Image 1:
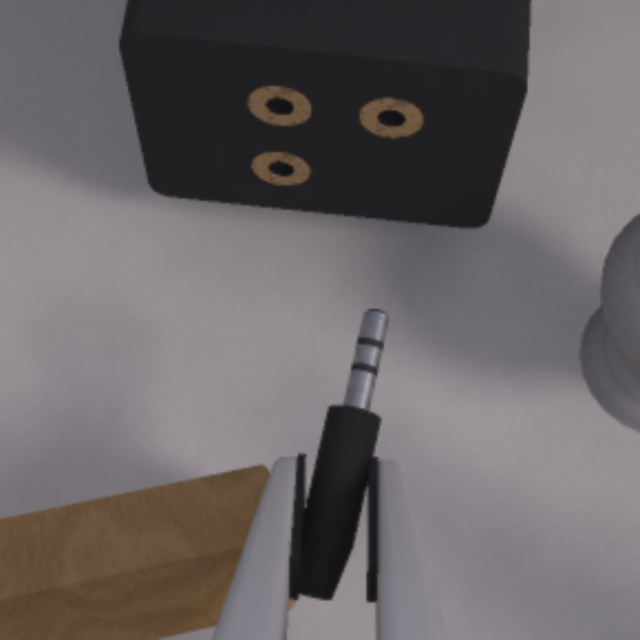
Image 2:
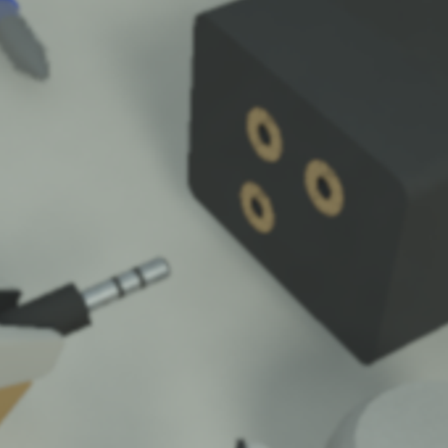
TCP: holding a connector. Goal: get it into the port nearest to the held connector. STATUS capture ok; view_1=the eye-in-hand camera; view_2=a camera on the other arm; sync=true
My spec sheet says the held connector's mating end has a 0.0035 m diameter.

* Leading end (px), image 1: (377, 312)
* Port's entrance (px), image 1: (391, 118)
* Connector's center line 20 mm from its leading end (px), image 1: (344, 458)
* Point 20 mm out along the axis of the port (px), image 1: (379, 244)
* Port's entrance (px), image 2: (323, 188)
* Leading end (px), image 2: (166, 265)
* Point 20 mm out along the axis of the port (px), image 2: (218, 235)
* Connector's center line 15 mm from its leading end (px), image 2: (75, 306)
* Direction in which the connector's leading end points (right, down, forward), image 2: [0.89, -0.41, 0.18]
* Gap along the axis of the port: 30 mm
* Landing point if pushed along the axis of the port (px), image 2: (325, 194)
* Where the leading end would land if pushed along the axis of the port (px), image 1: (395, 122)
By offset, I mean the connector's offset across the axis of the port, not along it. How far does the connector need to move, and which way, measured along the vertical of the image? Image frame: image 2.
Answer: 1 mm toward the top
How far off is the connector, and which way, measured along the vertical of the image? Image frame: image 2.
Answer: 1 mm toward the bottom
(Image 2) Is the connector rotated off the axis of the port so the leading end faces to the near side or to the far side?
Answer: Near side
